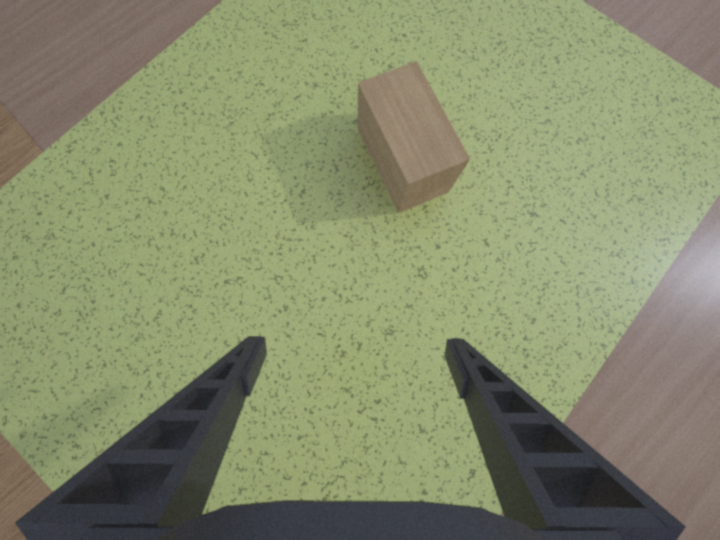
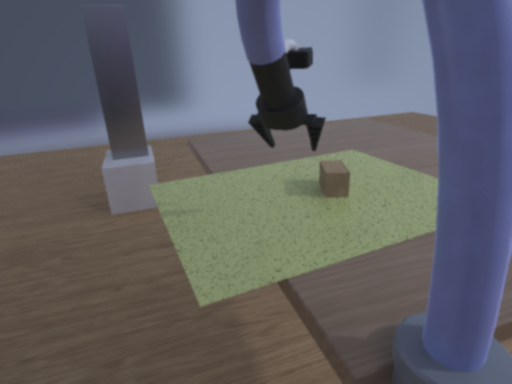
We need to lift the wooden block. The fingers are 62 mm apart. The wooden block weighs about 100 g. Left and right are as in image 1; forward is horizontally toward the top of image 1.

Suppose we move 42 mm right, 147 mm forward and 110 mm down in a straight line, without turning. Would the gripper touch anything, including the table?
Yes
